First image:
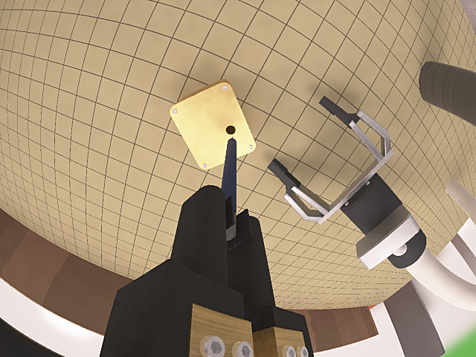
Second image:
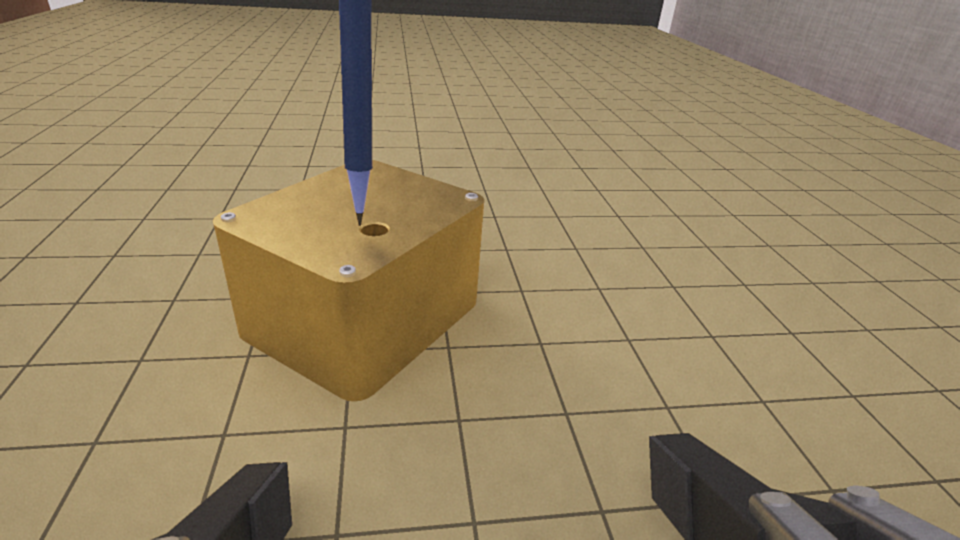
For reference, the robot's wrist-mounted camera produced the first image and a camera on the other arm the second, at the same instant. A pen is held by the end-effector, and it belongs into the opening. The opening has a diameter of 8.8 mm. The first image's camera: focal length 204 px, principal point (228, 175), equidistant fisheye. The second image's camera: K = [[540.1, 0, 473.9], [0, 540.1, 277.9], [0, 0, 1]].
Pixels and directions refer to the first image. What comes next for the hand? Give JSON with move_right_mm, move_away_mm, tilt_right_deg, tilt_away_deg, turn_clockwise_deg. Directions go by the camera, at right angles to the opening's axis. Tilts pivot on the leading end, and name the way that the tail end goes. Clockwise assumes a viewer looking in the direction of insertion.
{"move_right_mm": -0.8, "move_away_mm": -5.7, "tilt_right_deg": 3, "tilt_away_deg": 4, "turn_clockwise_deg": 0}
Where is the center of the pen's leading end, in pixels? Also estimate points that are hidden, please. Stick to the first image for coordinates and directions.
(232, 136)
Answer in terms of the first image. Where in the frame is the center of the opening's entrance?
(230, 130)
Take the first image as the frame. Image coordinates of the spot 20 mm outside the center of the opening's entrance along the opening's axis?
(231, 137)
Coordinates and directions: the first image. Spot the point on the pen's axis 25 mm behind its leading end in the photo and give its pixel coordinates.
(231, 145)
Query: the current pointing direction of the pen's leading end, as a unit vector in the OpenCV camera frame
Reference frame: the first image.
[0.04, -0.46, 0.89]
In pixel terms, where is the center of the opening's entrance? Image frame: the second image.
(374, 228)
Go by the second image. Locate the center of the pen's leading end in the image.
(359, 225)
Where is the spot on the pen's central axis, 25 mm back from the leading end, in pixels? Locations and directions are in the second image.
(358, 145)
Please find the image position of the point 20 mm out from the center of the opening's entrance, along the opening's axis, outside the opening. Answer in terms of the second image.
(371, 170)
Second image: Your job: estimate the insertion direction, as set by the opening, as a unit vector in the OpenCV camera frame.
[-0.06, 0.84, 0.55]
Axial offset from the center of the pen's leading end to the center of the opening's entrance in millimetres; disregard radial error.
3 mm
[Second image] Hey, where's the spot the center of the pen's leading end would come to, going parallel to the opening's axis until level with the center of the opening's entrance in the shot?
(360, 234)
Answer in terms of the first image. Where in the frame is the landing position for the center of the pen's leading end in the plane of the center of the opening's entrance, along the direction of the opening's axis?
(232, 135)
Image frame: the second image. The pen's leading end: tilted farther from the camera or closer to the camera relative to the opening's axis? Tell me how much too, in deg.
5 degrees closer
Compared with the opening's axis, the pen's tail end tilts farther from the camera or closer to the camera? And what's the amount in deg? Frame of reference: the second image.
5 degrees farther
